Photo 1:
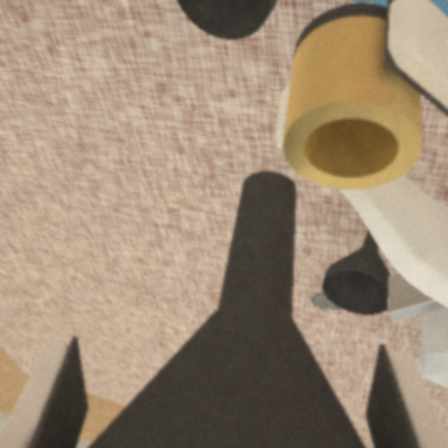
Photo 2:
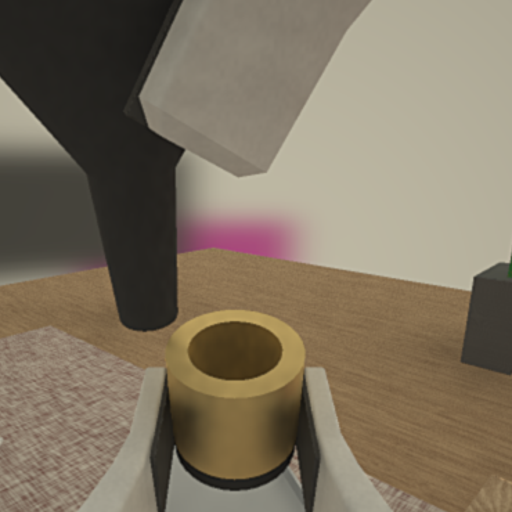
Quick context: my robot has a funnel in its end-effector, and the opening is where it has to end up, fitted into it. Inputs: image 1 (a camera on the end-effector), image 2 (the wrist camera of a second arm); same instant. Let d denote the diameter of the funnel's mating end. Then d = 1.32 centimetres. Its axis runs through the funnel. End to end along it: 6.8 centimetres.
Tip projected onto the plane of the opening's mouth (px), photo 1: (271, 172)
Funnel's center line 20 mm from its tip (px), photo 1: (258, 280)
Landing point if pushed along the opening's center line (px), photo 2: (150, 329)
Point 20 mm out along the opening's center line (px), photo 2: (235, 244)

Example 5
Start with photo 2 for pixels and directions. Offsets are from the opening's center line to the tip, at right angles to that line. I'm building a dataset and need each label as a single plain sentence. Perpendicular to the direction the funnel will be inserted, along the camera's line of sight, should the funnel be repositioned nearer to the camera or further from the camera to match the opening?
It should be repositioned nearer to the camera.

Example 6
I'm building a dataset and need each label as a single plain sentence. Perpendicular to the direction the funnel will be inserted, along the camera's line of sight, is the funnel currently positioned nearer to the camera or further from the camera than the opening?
It is positioned further from the camera.
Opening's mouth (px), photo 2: (235, 348)
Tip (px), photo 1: (269, 187)
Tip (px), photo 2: (149, 314)
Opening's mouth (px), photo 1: (350, 150)
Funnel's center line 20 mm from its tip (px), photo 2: (136, 209)
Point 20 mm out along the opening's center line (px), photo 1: (344, 247)

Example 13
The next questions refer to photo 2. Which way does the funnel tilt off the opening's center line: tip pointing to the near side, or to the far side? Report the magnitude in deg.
1° to the far side
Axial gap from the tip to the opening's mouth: 3.5 mm

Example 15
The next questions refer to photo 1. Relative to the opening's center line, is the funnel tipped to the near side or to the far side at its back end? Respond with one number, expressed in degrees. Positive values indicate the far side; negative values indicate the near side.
0
